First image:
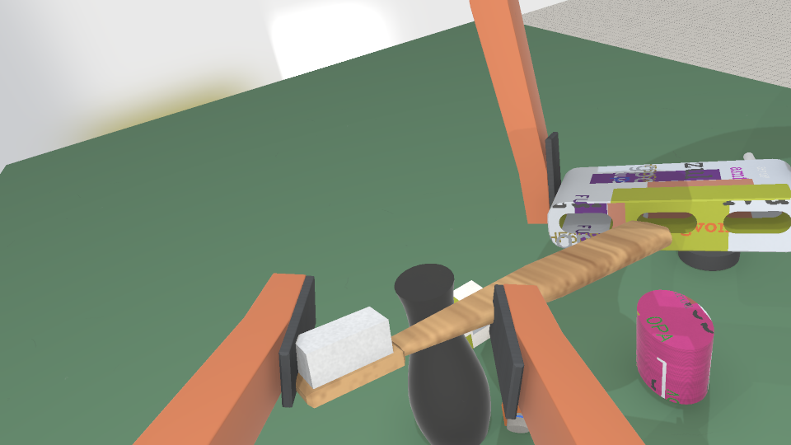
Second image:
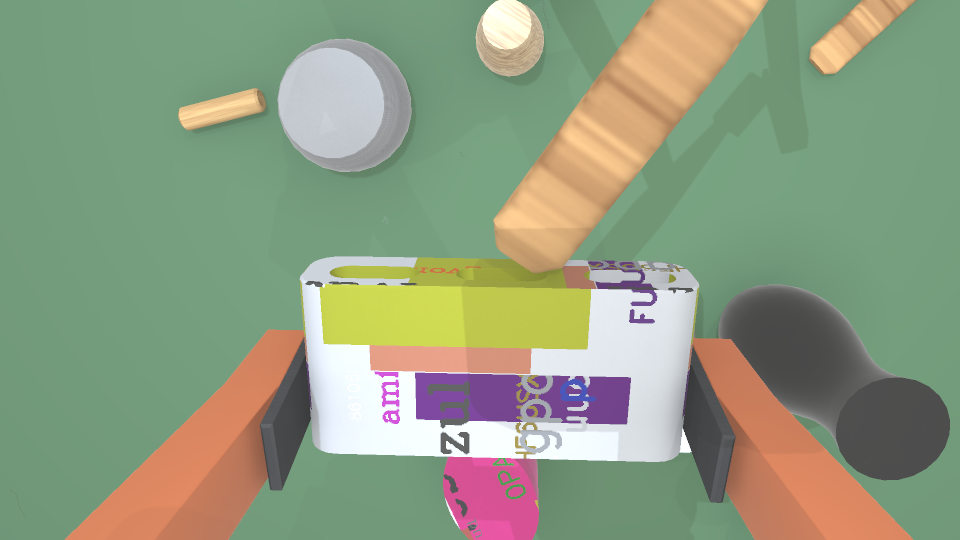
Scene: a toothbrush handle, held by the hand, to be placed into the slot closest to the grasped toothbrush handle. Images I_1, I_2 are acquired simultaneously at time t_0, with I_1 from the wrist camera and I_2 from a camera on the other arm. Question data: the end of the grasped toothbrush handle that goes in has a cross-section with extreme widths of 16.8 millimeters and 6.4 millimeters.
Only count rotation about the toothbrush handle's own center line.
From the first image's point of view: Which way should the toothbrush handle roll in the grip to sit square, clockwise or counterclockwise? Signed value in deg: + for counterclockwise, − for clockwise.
-16
